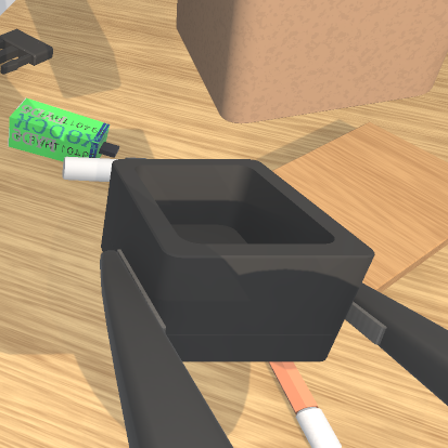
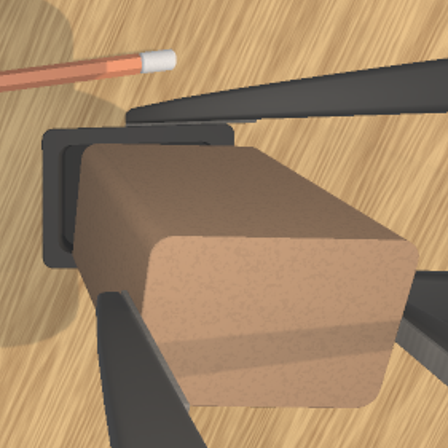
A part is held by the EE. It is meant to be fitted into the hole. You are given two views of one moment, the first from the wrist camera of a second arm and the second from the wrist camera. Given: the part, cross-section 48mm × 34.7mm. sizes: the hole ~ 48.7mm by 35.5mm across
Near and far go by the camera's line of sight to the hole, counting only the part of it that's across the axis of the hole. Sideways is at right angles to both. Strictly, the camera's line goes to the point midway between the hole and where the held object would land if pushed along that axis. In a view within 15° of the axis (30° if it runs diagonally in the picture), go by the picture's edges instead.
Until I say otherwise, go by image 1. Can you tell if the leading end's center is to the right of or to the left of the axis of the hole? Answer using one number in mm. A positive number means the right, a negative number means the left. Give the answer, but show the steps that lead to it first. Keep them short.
Leading end at (282,51), hole at (220,198)
Gap along the axis ≈ 37.6 mm
Pushed straight in, it lands at (236,212)
Its miss has a component of 19.0 px to the right
Scale that way ≈ 4.27 px/mm
Offset = 19.0 / 4.27 = 4.4 mm
Final answer: +4.4

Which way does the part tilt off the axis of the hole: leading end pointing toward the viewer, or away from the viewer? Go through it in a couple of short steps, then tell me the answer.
If it were straight, the part would be seen about 82° from end-on
It's seen about 63° from end-on
Its rear end leans 82 - 63 = 19° toward the viewer, so its leading end points away from the viewer
Final answer: away

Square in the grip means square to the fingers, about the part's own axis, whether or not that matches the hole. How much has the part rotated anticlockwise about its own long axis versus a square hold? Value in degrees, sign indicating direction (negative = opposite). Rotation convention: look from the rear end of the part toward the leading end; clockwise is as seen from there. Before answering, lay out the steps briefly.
Across its leading end, its midline runs from (195,67) to (375,34)
Square in the fingers, that would run from (195,67) to (375,34)
So it's rolled about 0°
Final answer: 0

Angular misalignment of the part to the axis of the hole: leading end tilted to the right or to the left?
right

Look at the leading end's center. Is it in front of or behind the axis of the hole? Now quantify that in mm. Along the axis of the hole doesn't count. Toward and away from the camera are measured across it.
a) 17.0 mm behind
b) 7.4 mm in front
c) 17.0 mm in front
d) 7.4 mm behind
b

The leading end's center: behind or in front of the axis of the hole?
in front

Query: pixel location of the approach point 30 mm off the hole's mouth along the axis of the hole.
(251,79)

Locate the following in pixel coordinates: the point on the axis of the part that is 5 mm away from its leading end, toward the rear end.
(287,27)

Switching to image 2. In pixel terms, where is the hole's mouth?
(134,199)

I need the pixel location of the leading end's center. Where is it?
(165,208)

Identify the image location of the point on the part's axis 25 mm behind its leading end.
(193,240)

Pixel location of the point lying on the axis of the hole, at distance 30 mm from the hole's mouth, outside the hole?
(132,207)

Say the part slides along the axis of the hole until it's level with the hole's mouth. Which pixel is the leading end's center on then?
(161,197)

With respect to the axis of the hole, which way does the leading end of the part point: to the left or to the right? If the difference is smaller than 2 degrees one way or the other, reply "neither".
left
